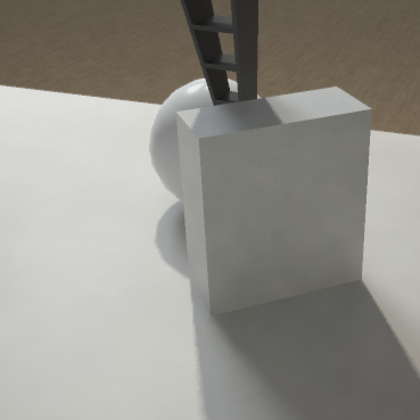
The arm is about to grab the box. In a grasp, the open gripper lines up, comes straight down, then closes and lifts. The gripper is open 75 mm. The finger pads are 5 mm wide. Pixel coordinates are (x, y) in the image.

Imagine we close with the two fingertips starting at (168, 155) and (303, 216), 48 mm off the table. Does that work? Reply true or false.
true
